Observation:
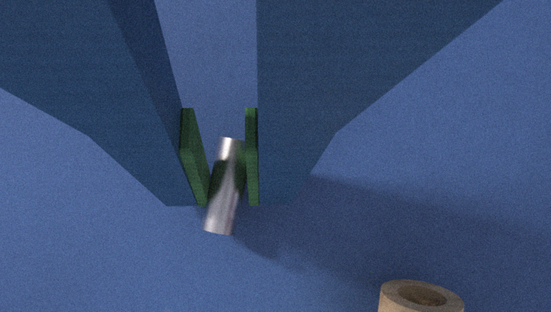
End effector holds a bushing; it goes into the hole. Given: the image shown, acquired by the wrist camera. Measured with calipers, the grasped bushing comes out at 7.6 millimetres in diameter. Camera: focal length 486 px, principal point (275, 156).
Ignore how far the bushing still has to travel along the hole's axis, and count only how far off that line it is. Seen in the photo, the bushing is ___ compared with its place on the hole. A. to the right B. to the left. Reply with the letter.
B

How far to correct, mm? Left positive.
-43 mm

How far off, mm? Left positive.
43 mm

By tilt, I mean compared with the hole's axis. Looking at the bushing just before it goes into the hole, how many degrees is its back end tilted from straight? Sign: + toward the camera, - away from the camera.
-10°

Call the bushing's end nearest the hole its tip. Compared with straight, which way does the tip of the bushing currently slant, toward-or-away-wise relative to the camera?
Toward the camera

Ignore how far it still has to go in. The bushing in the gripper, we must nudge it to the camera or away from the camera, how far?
To the camera, 1 mm.

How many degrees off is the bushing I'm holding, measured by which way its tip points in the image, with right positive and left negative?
-5°

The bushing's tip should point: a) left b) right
b

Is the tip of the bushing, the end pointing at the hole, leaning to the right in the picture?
No
